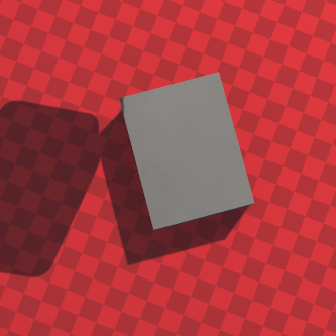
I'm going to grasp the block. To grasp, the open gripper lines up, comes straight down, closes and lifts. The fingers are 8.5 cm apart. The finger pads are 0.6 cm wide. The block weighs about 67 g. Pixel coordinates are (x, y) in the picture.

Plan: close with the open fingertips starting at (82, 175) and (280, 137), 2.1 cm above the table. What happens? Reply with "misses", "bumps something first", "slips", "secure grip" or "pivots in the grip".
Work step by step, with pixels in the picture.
Way in: clear.
The fingers overlap it by 0.9 cm from their tips.
Width at the pads: 4.3 cm
Once gripped, the pads press on it head-on.
Weight: about 67 g
Center of mass: (186, 153), 0.1 cm horizontally from the middle of where it's gripped
The pads can hold that.
Answer: secure grip
